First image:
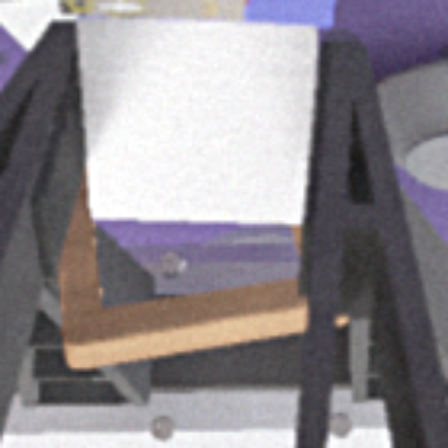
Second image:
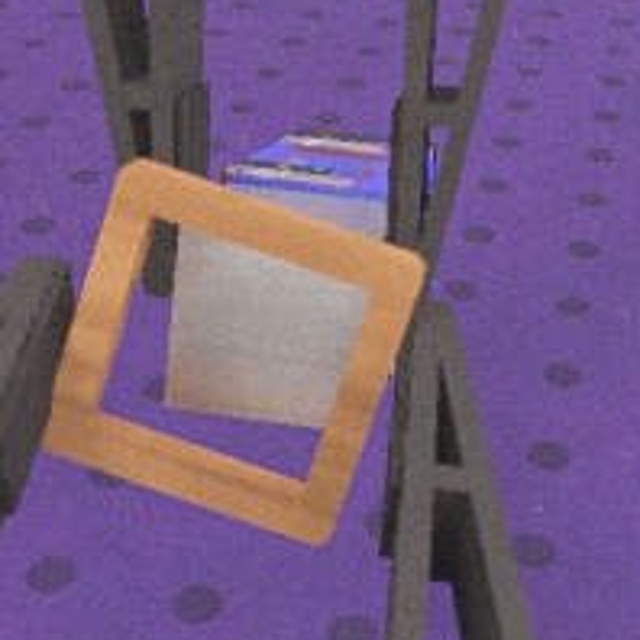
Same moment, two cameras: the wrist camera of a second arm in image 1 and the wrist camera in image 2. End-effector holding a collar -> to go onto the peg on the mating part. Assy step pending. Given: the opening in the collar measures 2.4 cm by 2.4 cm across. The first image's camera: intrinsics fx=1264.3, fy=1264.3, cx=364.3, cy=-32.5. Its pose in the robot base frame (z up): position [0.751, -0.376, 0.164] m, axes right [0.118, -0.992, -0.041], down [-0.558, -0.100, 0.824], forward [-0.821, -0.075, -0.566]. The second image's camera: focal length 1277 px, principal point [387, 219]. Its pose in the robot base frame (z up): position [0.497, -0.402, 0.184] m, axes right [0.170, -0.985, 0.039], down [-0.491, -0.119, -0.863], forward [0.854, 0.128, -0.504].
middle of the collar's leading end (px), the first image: [193, 214]
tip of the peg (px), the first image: [209, 147]
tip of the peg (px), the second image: [270, 323]
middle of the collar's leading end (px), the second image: [234, 347]
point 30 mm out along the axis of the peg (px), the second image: [214, 397]
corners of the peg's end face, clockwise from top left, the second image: [180, 212], [382, 237], [360, 433], [163, 407]
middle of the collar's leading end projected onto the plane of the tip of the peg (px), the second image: [253, 323]
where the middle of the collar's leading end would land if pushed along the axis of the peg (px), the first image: [192, 145]
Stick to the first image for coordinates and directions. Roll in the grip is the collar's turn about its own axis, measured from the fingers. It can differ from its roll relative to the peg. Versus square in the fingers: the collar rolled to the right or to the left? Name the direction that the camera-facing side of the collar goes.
right
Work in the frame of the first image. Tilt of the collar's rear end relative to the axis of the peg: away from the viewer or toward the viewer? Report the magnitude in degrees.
2.2 deg away
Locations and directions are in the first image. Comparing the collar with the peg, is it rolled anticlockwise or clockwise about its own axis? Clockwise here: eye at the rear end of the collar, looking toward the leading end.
clockwise
